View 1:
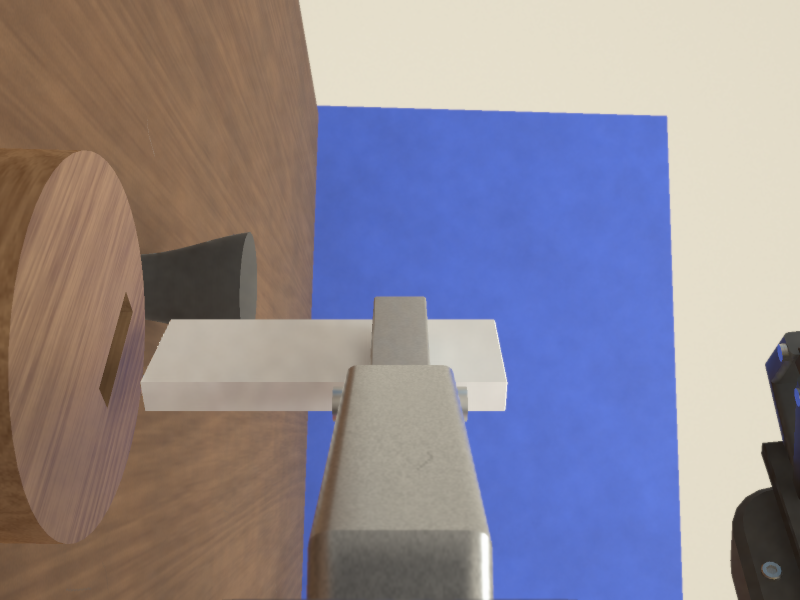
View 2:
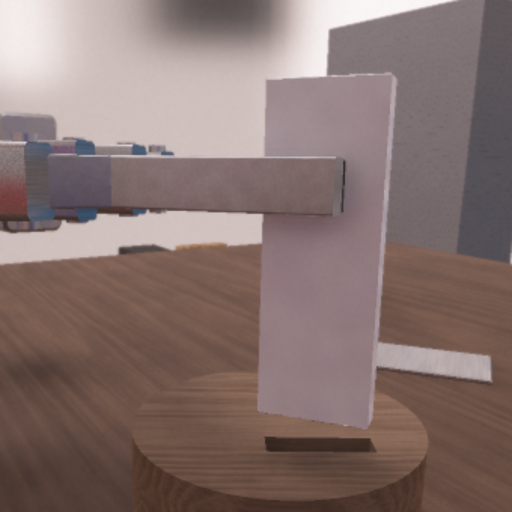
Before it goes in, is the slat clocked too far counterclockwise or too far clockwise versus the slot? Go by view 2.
clockwise
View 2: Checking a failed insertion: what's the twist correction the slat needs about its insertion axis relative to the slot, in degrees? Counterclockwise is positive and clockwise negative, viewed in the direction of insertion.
22°
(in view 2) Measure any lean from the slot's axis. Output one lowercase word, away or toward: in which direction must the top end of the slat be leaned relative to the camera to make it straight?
toward
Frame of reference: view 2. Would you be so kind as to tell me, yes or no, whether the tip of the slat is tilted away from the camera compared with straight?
No
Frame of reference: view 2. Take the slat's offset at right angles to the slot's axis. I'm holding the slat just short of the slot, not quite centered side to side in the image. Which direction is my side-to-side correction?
Rightward.
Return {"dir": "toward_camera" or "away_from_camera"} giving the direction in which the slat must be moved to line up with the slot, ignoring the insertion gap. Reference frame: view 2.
{"dir": "away_from_camera"}
